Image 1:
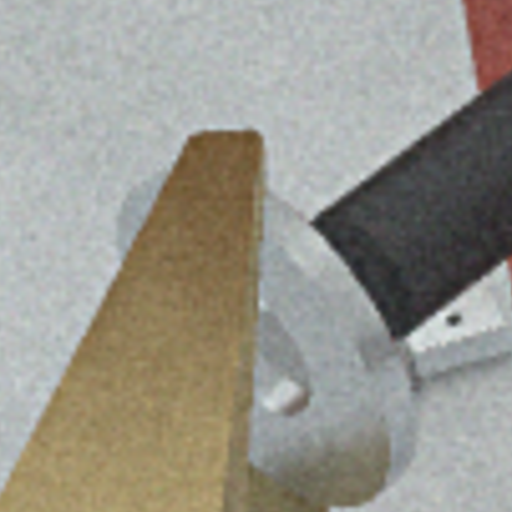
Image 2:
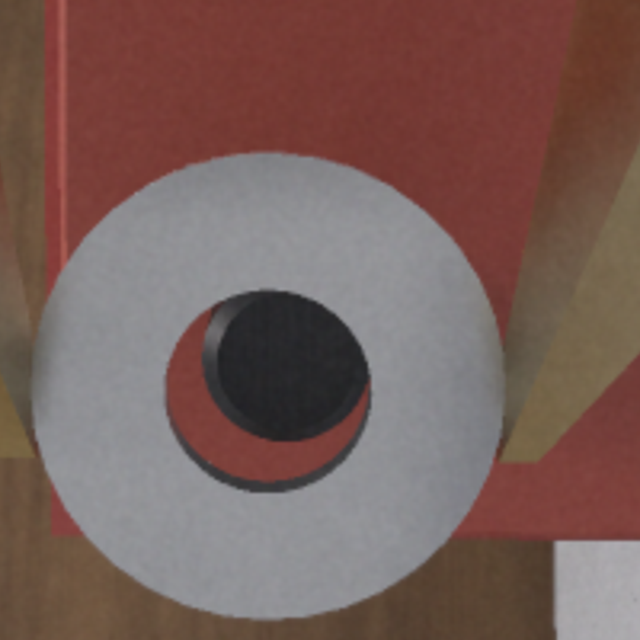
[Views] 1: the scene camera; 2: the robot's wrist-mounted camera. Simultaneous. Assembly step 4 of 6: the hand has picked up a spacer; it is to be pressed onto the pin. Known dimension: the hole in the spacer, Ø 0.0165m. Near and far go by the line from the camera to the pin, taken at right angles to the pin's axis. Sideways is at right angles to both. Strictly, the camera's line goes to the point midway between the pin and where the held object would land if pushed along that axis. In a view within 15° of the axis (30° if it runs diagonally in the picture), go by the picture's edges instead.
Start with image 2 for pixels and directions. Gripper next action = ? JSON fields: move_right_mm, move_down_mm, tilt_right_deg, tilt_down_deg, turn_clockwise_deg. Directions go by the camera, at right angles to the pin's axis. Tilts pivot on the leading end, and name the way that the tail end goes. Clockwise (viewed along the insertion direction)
{"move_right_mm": 1.6, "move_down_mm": -0.2, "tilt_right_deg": 0, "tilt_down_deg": 0, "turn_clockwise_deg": 0}
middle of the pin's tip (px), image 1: [351, 284]
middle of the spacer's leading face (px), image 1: [280, 321]
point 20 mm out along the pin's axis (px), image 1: [203, 396]
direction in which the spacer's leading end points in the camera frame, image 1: [0.72, -0.48, 0.50]
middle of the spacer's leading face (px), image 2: [268, 383]
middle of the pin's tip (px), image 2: [286, 362]
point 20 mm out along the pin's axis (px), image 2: [289, 407]
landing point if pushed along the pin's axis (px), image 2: [268, 364]
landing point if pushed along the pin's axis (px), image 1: [347, 271]

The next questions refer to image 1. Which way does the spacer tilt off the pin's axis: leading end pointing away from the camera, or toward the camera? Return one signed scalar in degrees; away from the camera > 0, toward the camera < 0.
0
